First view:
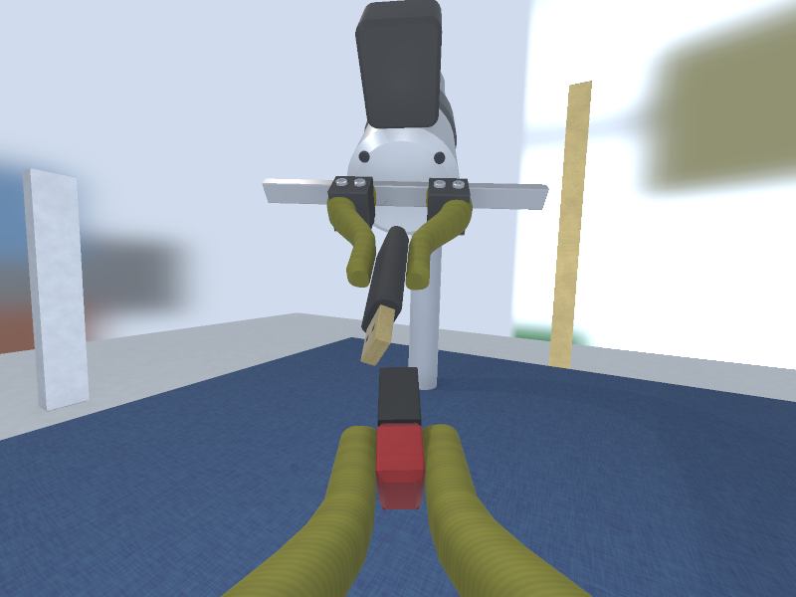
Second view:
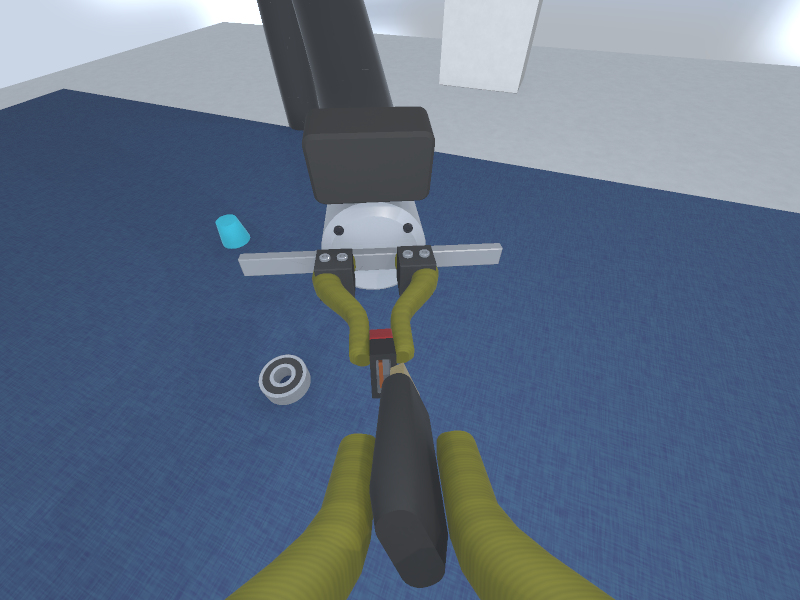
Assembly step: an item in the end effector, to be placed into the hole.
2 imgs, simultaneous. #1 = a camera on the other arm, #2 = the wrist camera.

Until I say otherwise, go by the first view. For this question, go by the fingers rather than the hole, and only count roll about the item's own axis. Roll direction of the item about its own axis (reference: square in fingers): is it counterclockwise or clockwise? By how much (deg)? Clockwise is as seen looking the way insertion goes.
counterclockwise, 23°

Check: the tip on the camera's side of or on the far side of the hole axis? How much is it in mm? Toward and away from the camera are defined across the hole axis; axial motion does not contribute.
camera's side, 3 mm

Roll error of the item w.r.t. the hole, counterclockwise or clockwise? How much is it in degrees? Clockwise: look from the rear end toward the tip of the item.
counterclockwise, 23°

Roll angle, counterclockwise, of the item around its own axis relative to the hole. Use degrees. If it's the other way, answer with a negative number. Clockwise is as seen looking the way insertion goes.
23

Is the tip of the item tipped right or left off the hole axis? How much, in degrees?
left, 5°

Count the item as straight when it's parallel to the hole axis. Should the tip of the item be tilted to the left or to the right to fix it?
The tip should be tilted to the right.

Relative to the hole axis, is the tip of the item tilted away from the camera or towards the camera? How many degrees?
away, 5°

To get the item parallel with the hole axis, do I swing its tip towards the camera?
yes

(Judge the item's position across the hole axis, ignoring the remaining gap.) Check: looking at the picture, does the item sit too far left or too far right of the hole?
Too far left

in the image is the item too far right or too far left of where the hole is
too far left
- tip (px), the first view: x=375, y=352
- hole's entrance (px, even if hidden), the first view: x=398, y=388
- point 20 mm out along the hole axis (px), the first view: x=397, y=330
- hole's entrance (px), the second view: x=384, y=376
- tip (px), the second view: x=405, y=381
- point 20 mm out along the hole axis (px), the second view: x=387, y=413
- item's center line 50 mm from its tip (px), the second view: x=410, y=533
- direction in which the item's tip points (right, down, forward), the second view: [0.00, -0.20, 0.98]
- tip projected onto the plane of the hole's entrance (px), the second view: x=402, y=367
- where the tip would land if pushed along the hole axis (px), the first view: x=373, y=381

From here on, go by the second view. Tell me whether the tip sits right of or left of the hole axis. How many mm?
right, 6 mm
